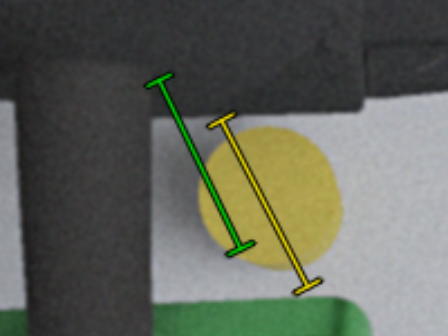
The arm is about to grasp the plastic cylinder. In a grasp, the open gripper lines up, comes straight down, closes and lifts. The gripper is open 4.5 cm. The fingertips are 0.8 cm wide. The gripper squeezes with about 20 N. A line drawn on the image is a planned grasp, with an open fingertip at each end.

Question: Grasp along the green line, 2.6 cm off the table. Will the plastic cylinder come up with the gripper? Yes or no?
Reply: No
